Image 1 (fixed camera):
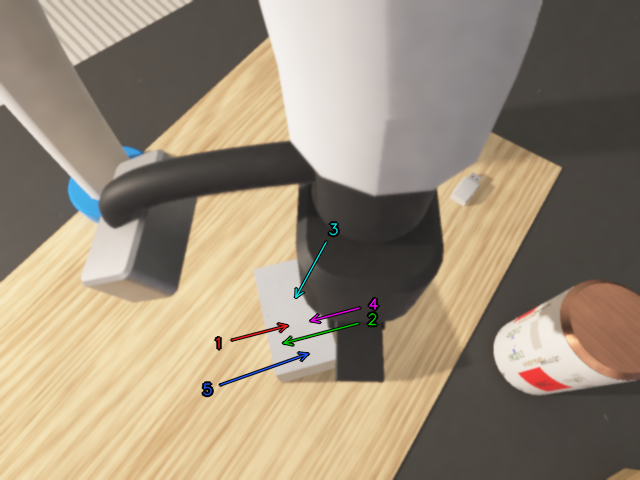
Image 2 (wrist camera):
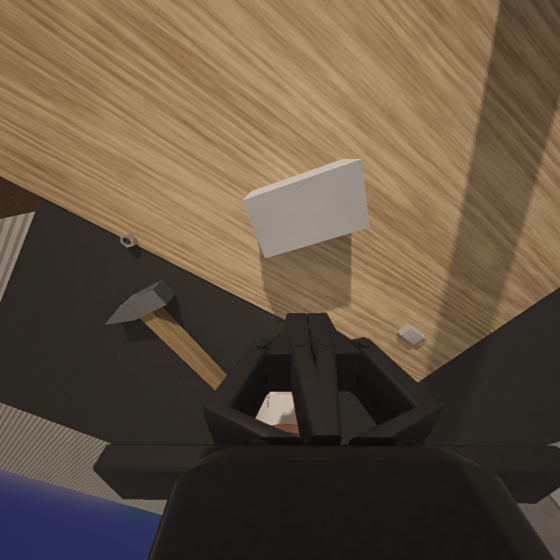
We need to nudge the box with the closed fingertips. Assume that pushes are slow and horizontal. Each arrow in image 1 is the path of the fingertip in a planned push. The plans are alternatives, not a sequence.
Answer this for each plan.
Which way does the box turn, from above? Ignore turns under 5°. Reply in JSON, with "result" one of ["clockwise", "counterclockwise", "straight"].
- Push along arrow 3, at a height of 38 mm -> {"result": "counterclockwise"}
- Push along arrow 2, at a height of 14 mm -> {"result": "clockwise"}
